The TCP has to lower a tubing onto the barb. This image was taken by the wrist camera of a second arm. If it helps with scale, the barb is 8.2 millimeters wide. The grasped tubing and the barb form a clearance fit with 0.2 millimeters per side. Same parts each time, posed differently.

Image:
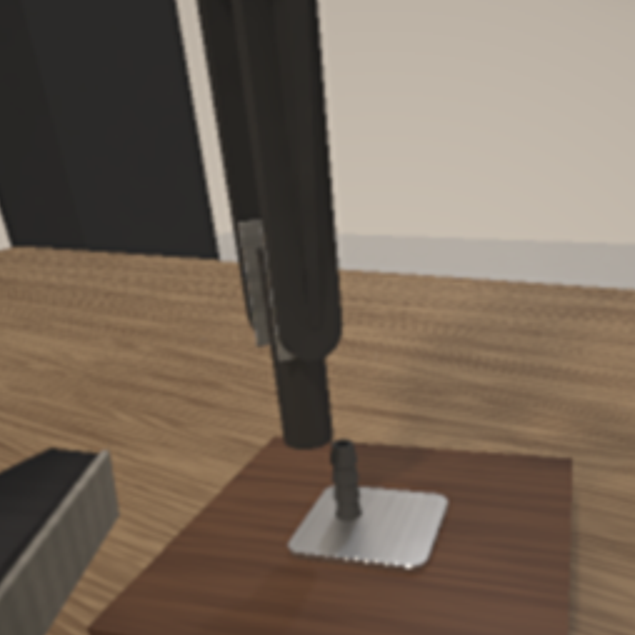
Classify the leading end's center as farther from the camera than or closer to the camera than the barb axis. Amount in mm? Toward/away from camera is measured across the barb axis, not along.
4 mm closer

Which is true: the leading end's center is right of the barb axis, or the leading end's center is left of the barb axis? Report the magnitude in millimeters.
9 mm left

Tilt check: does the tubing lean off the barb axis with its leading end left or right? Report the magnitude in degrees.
0°

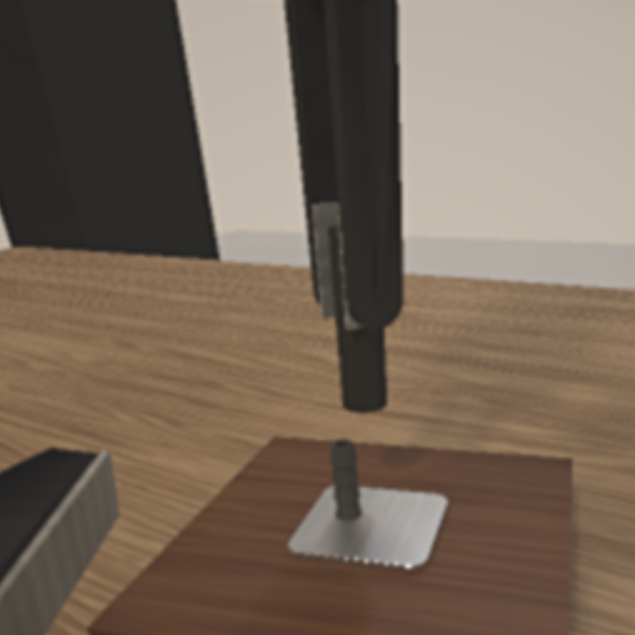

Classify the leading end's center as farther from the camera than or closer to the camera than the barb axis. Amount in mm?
15 mm farther

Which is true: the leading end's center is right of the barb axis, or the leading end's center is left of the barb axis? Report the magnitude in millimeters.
8 mm right

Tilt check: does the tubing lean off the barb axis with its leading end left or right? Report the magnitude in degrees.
0°

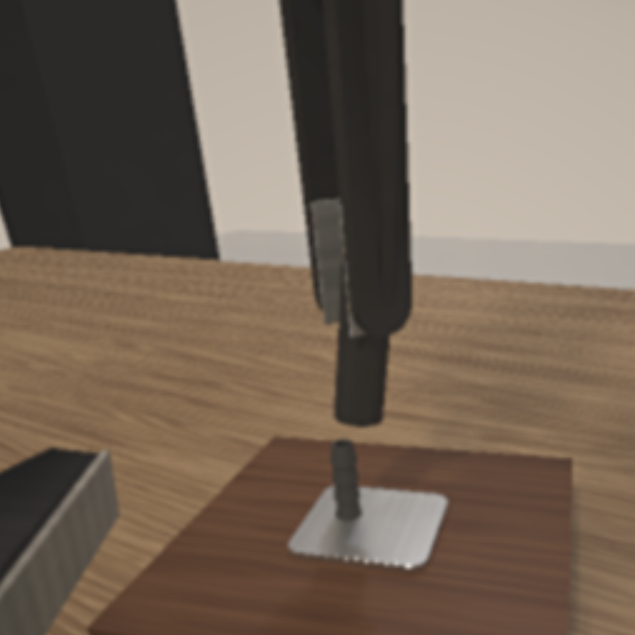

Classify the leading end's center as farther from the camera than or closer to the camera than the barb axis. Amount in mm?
1 mm closer

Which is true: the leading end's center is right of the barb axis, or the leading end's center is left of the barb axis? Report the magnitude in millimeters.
5 mm right

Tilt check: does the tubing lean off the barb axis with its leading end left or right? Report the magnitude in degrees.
8° left

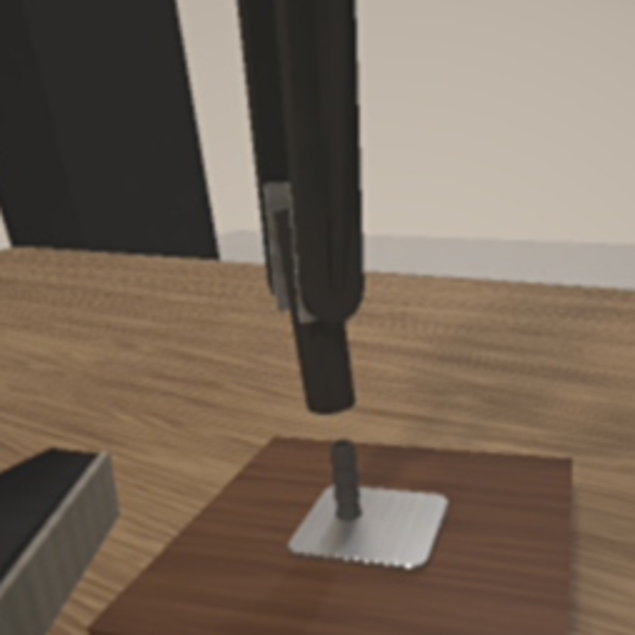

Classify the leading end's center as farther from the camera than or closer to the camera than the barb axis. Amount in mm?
1 mm farther

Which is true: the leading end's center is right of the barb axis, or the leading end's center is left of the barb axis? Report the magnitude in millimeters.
2 mm left

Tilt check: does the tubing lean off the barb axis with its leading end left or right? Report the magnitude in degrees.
3° right

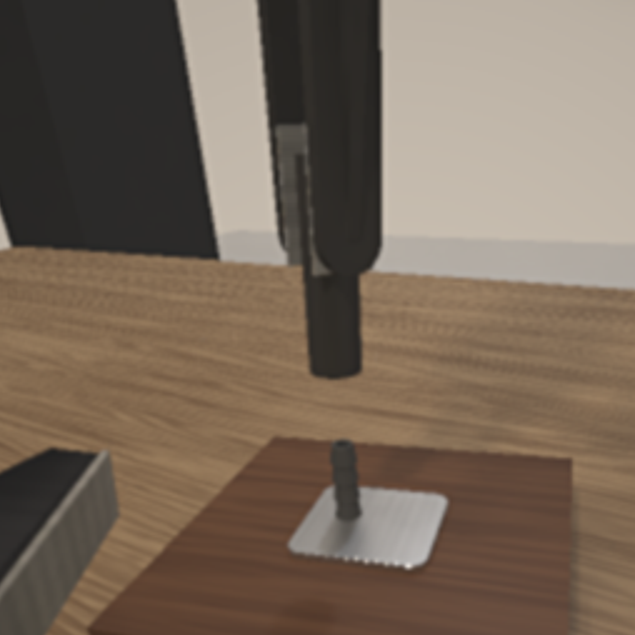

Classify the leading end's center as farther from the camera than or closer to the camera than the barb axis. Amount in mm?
5 mm closer

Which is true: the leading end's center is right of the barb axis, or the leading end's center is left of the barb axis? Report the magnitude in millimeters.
0 mm

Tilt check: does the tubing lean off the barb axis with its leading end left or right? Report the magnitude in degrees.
2° left

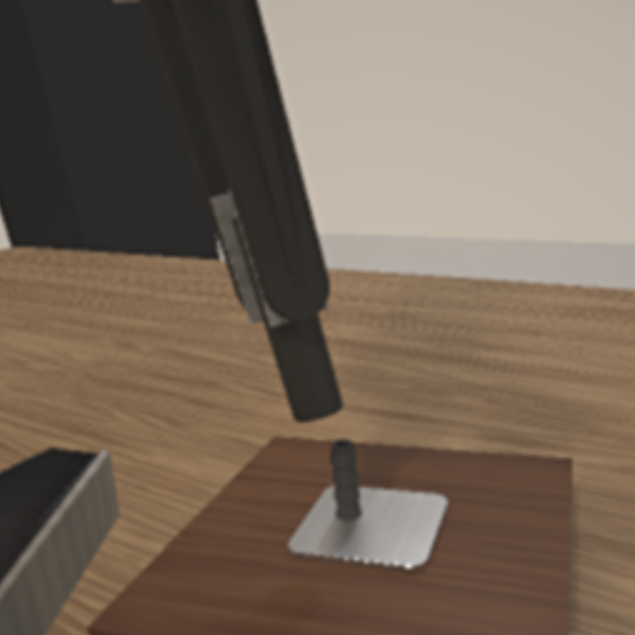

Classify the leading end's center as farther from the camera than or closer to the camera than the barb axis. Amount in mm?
7 mm closer

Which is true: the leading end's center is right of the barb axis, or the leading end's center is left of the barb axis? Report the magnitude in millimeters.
6 mm left

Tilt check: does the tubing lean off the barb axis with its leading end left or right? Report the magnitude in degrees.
10° right

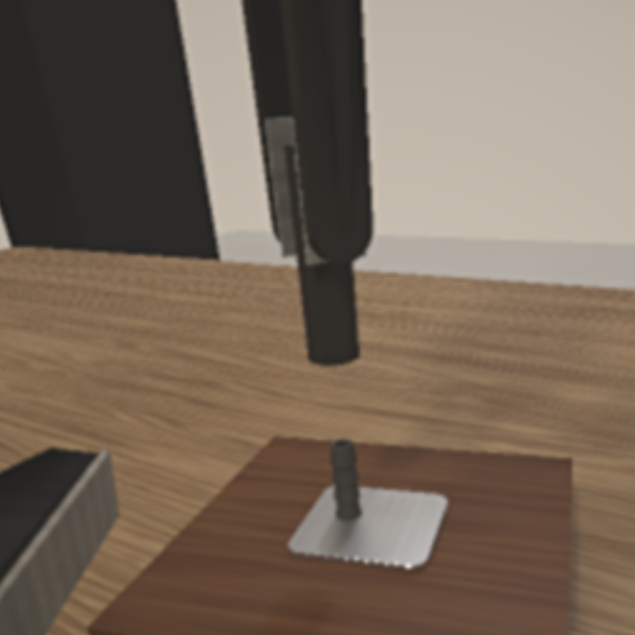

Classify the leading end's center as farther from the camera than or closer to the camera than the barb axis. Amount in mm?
0 mm

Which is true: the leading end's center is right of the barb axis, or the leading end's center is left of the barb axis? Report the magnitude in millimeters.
0 mm

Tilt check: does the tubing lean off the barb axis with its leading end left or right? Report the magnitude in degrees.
0°

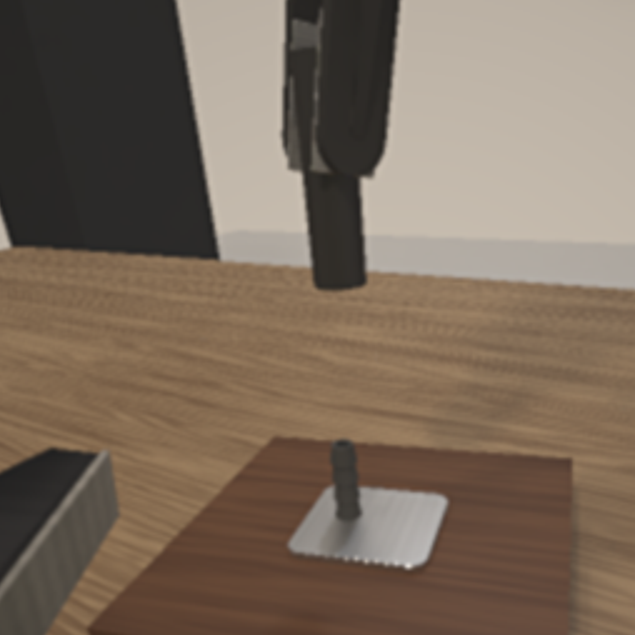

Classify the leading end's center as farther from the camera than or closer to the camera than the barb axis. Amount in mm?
4 mm farther

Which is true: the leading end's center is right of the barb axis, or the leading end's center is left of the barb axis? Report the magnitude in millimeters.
3 mm right

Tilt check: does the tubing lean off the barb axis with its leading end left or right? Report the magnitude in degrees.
0°
